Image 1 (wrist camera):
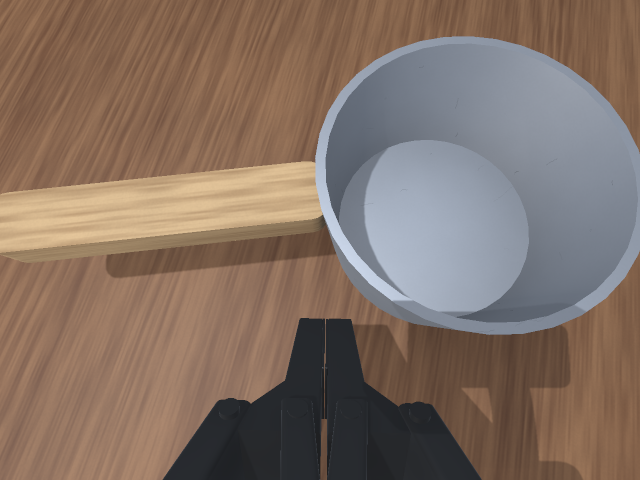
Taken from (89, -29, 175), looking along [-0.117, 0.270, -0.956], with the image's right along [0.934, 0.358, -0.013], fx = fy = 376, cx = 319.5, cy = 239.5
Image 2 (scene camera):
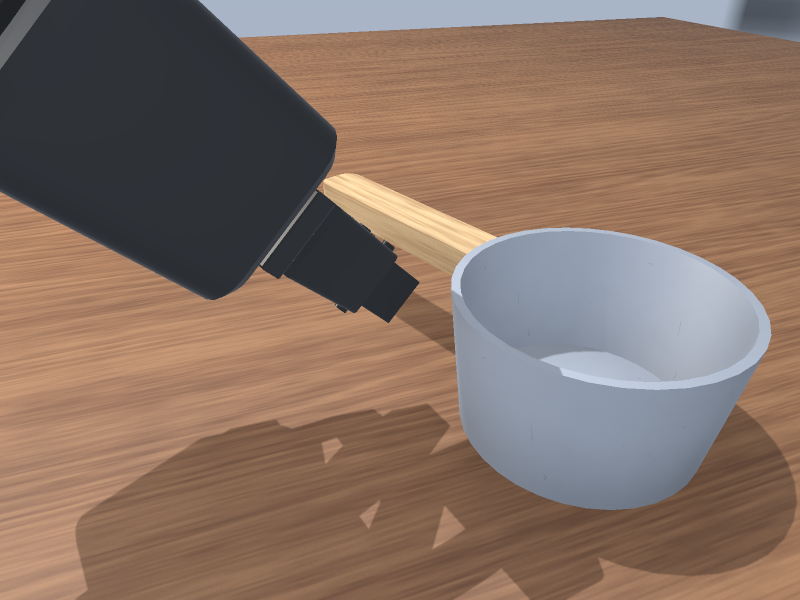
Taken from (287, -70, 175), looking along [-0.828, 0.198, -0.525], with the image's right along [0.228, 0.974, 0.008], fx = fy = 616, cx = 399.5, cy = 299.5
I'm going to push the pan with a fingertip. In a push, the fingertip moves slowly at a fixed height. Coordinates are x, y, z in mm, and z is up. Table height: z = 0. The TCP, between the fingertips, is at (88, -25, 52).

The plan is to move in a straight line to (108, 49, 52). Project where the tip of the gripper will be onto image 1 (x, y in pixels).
(450, 166)

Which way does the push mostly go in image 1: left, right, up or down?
up

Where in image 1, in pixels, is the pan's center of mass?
(426, 208)

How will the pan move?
It slides along with almost no turn.

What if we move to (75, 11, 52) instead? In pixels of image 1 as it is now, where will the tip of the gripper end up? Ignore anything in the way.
(327, 227)

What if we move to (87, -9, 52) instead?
(341, 294)

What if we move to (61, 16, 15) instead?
(302, 234)

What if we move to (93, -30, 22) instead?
(333, 363)
